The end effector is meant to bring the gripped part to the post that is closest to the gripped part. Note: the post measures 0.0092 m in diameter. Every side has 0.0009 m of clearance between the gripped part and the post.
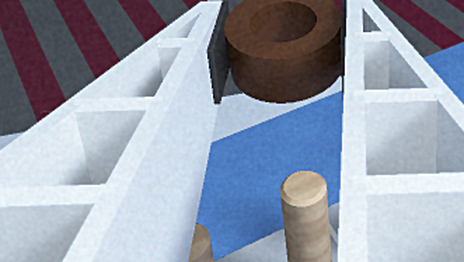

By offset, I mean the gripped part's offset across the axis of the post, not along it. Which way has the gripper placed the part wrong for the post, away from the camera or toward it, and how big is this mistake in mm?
Toward the camera, 4.7 mm.

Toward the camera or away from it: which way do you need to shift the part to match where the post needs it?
Away

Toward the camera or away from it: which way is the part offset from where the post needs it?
Toward

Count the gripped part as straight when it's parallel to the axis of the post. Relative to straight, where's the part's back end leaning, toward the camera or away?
It's leaning toward the camera.

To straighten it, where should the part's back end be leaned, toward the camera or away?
It should be leaned away from the camera.

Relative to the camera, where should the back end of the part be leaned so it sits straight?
Away from the camera

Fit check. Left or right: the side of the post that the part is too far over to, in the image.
Left

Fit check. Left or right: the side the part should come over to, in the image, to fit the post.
Right
